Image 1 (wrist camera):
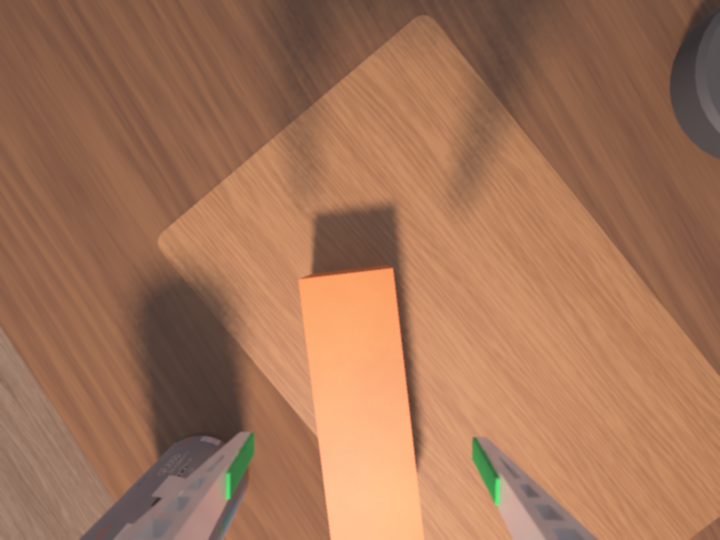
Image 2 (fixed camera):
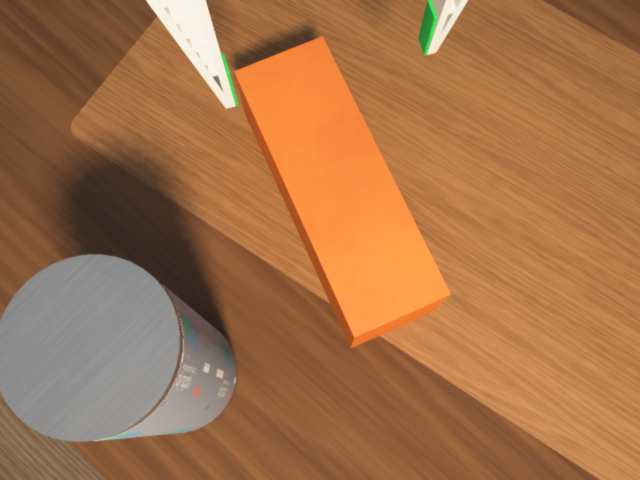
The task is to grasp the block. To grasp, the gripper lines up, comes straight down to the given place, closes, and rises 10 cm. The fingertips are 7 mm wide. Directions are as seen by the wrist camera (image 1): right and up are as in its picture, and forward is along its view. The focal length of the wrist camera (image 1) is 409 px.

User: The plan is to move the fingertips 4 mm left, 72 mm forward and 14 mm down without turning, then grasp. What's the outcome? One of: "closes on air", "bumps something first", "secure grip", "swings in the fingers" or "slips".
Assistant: secure grip

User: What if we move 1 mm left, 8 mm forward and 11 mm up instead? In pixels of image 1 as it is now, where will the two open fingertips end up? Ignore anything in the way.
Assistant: [257, 399] and [461, 403]

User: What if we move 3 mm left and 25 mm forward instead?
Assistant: [263, 415] and [445, 418]
